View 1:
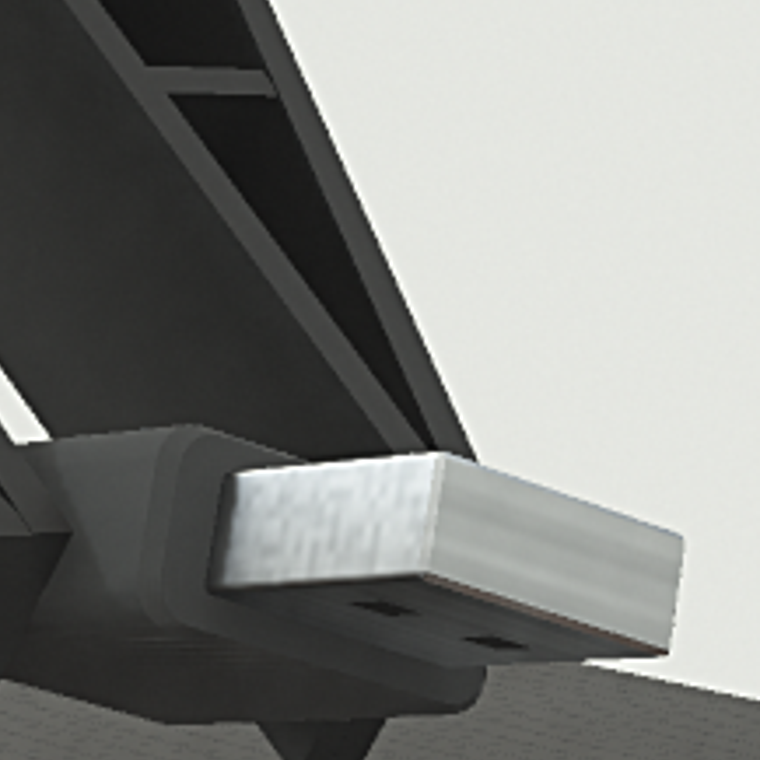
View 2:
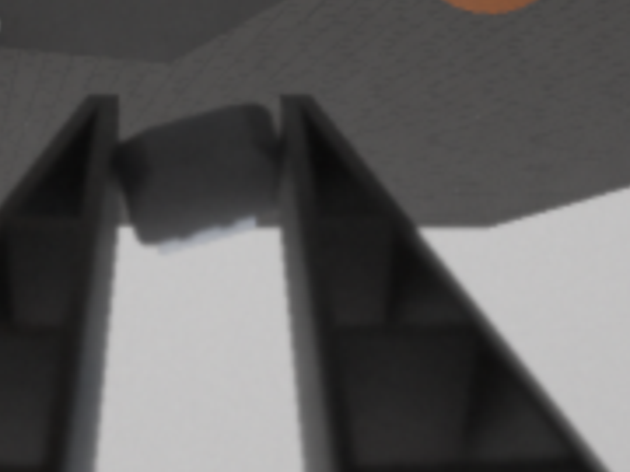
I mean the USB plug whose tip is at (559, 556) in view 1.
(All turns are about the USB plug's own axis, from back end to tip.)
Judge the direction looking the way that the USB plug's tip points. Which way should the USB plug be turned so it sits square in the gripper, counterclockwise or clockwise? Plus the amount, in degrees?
16° clockwise
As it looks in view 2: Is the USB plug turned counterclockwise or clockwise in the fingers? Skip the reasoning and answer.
counterclockwise
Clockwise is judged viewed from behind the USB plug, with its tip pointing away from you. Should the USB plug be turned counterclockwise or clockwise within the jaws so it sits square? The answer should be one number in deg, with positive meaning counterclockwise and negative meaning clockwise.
-16
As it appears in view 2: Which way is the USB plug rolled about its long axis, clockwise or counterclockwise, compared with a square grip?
counterclockwise
